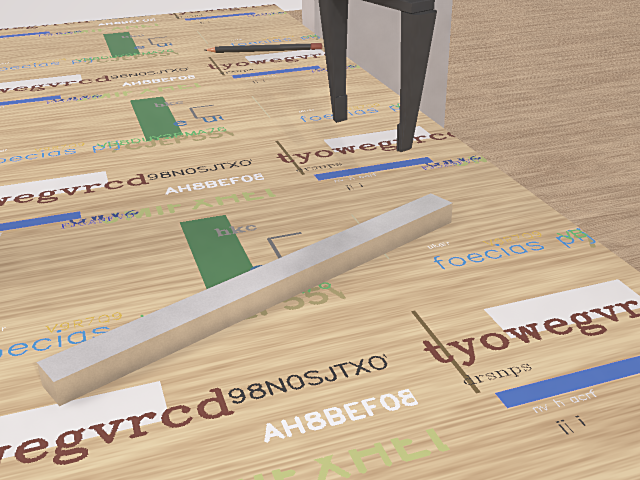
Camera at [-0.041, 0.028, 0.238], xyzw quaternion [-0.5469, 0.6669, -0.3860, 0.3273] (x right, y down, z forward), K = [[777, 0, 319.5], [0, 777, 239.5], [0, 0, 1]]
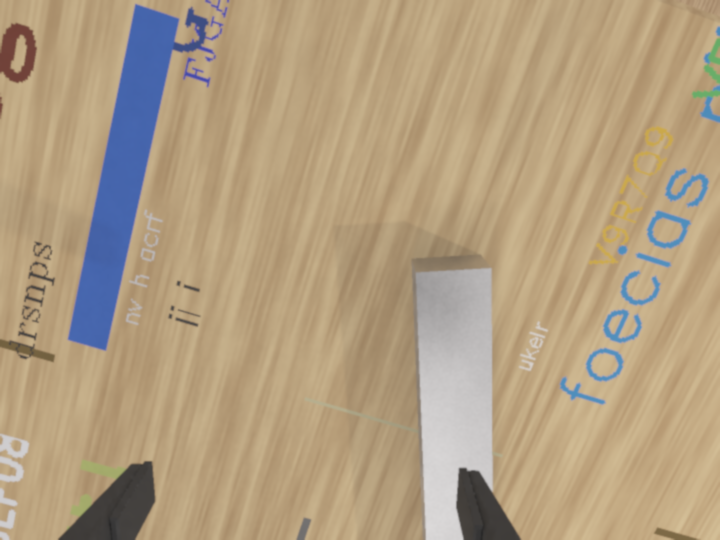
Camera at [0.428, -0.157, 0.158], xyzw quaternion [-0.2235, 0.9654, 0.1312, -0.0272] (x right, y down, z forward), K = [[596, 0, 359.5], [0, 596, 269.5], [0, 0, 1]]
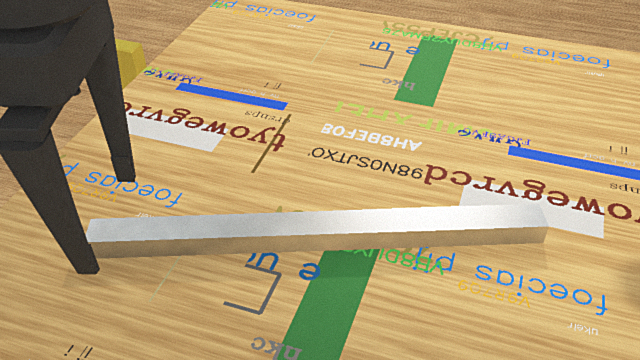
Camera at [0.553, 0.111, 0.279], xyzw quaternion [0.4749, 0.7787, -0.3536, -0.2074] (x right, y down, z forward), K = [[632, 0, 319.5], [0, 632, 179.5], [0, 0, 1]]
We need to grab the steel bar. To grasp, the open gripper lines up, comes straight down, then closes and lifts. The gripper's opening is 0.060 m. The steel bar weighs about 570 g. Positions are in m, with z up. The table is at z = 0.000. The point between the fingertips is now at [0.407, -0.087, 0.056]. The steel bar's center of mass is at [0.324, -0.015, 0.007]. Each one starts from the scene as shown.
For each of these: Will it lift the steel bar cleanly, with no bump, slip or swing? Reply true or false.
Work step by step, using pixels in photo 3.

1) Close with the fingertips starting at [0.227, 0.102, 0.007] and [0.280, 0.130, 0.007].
Open fingertips: [552, 191] and [582, 264]
Their height above the table: 0.007 m
Way in: clear.
Between the pads: nothing. They close 0.009 m to the side of it.
Answer: false

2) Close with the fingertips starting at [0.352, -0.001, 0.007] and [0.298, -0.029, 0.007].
Open fingertips: [315, 270] and [317, 197]
Their height above the table: 0.007 m
Way in: clear.
The fingers overlap it by 0.007 m from their tips.
Width at the pads: 0.018 m
Once gripped, the pads press on it head-on.
Weight: about 570 g
Center of mass: [317, 231], 0.001 m horizontally from the middle of where it's gripped
The pads can hold that.
Answer: true

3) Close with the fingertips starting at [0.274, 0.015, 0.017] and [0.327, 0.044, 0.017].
Open fingertips: [397, 183] and [408, 256]
Their height above the table: 0.017 m
Way in: clear.
Between the pads: nothing. They close 0.002 m short of it.
Answer: false

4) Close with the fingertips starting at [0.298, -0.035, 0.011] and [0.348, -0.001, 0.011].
Open fingertips: [308, 188] and [318, 260]
Their height above the table: 0.011 m
Way in: clear.
The fingers overlap it by 0.003 m from their tips.
Width at the pads: 0.019 m
Once gripped, the pads press on it about 5° from head-on.
Weight: about 570 g
Center of mass: [317, 231], 0.002 m horizontally from the middle of where it's gripped
The pads can hold that.
Answer: true

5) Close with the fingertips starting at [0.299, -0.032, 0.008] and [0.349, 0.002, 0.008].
Open fingertips: [311, 195] and [322, 268]
Their height above the table: 0.008 m
Way in: clear.
The fingers overlap it by 0.007 m from their tips.
Width at the pads: 0.019 m
Once gripped, the pads press on it about 5° from head-on.
Weight: about 570 g
Center of mass: [317, 231], 0.000 m horizontally from the middle of where it's gripped
The pads can hold that.
Answer: true

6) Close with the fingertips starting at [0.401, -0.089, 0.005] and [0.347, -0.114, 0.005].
Open fingertips: [135, 278] and [160, 204]
Their height above the table: 0.005 m
Way in: clear.
The fingers overlap it by 0.009 m from their tips.
Width at the pads: 0.019 m
Once gripped, the pads press on it about 5° from head-on.
Weight: about 570 g
Center of mass: [317, 231], 0.100 m horizontally from the middle of where it's gripped
That's more twist than the pads can resist.
Answer: false
